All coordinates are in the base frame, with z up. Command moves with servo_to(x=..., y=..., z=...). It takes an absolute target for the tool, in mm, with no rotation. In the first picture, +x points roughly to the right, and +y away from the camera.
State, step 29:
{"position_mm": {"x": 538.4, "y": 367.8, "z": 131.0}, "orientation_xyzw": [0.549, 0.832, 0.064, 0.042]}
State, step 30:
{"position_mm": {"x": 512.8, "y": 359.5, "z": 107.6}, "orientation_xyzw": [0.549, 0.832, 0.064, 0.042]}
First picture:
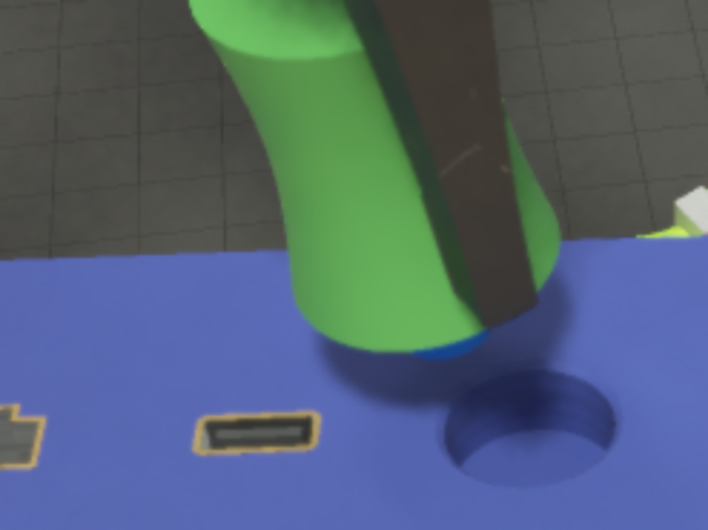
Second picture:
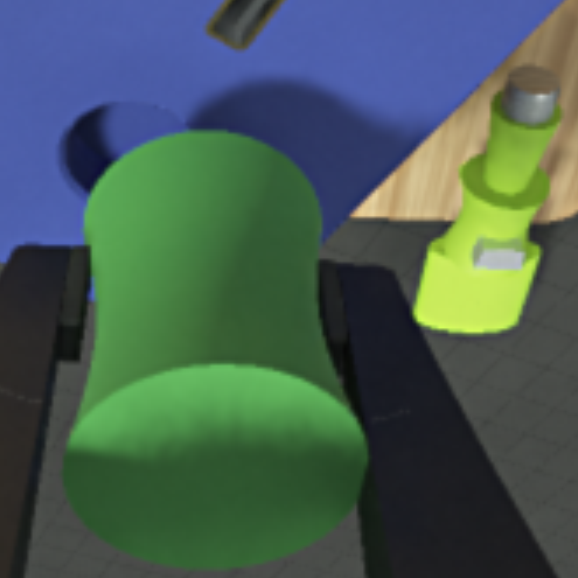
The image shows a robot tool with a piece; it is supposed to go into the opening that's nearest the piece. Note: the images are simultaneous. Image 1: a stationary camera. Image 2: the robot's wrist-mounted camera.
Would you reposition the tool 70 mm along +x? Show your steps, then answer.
Now at {"x": 512.8, "y": 359.5, "z": 107.6}
Move by {"x": 70.0, "y": 0.0, "z": 0.0}
x: 512.8 + 70.0 = 582.8
y: 359.5 + 0.0 = 359.5
z: 107.6 + 0.0 = 107.6
Answer: servo_to(x=582.8, y=359.5, z=107.6)
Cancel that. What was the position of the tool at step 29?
{"x": 538.4, "y": 367.8, "z": 131.0}
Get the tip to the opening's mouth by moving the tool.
servo_to(x=520.9, y=352.5, z=98.0)
